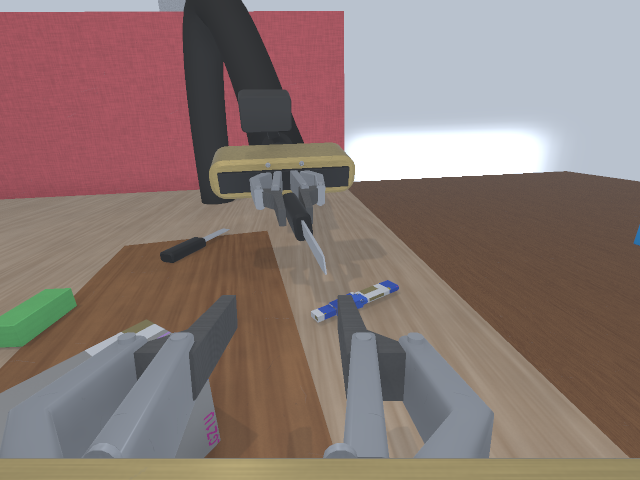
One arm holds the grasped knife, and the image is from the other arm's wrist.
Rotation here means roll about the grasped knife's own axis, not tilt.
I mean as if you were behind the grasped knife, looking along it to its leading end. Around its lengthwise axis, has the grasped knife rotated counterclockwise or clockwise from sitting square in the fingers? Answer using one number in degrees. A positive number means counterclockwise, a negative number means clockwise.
-7
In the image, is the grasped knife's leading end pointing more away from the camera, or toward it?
Toward
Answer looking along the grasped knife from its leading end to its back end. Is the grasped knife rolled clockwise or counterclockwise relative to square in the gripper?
Counterclockwise
